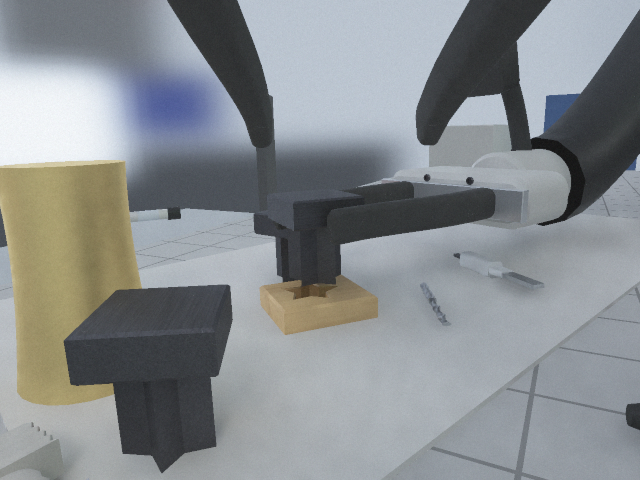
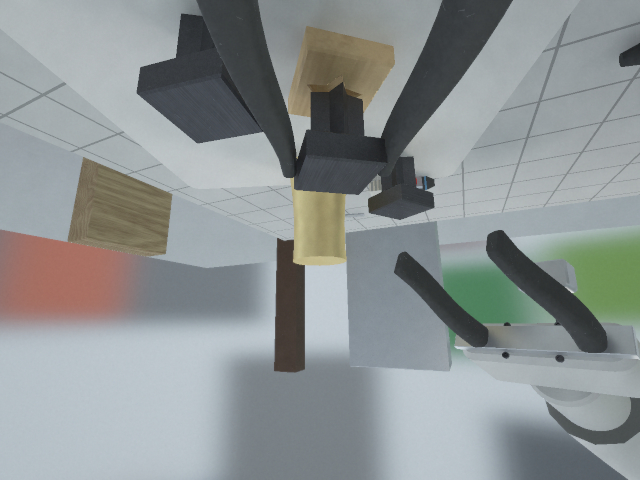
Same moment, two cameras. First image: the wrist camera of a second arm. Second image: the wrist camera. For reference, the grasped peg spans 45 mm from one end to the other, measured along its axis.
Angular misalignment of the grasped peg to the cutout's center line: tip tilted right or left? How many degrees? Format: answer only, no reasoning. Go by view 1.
0.0 deg

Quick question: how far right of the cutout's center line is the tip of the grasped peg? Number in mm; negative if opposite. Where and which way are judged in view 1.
+3.4

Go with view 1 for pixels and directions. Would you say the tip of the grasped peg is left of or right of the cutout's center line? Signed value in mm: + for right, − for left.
+3.4

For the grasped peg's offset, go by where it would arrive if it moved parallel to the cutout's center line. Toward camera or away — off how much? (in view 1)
1.2 mm away from the camera.

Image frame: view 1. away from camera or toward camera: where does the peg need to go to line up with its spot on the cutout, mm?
toward camera, 1.2 mm

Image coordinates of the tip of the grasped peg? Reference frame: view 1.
[316, 278]

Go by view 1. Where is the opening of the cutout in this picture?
[310, 290]

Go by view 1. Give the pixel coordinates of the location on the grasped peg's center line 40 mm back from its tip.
[314, 204]

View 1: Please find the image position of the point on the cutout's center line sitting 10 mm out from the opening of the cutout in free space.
[309, 272]

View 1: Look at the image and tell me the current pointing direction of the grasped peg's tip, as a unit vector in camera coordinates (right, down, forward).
[0.03, 0.97, 0.22]

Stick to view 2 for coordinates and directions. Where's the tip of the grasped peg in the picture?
[334, 101]

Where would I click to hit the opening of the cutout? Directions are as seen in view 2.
[332, 96]

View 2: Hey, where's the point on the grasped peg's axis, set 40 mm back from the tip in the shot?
[336, 169]

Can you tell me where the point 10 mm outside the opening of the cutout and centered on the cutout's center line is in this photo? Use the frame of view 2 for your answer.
[332, 111]

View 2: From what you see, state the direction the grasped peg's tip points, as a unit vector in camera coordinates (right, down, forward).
[-0.01, -0.97, 0.24]

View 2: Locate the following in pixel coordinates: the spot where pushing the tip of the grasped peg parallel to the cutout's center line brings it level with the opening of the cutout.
[334, 91]

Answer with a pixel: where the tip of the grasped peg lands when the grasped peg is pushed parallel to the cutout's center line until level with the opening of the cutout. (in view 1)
[316, 289]

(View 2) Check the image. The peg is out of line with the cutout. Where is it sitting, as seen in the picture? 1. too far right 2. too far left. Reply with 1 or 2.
1

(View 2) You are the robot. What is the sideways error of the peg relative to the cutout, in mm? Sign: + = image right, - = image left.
+1.2 mm
